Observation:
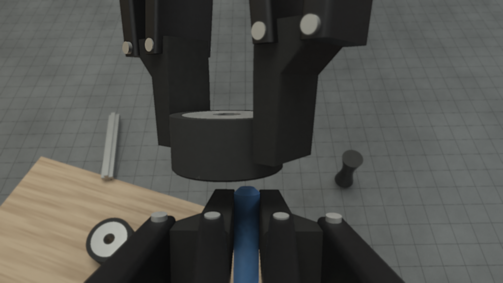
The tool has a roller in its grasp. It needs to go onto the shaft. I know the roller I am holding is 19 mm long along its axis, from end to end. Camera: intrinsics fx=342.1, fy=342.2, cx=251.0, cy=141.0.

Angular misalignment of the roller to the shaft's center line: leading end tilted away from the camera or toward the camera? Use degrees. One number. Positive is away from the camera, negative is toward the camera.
4.6

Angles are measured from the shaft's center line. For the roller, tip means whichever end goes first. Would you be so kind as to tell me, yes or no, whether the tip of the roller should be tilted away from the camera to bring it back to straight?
No

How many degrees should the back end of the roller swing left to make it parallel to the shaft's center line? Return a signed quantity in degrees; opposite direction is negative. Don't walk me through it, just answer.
-1.1

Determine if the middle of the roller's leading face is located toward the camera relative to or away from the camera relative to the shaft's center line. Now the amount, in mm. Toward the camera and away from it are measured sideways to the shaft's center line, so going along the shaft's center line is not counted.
Toward, 4 mm

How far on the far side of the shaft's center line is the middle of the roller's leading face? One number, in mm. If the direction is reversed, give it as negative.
-4

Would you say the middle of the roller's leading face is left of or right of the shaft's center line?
Left

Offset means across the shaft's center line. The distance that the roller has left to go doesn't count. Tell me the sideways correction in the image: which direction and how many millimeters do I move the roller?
Right, 7 mm
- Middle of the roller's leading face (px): (227, 167)
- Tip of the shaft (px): (247, 187)
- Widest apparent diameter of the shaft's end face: 15 px
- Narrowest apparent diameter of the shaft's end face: 3 px
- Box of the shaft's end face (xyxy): [239, 185, 254, 189]
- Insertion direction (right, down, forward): [-0.01, 1.00, 0.09]
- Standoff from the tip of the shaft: 8 mm
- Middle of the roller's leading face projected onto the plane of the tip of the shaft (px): (227, 190)
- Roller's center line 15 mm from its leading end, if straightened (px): (228, 124)
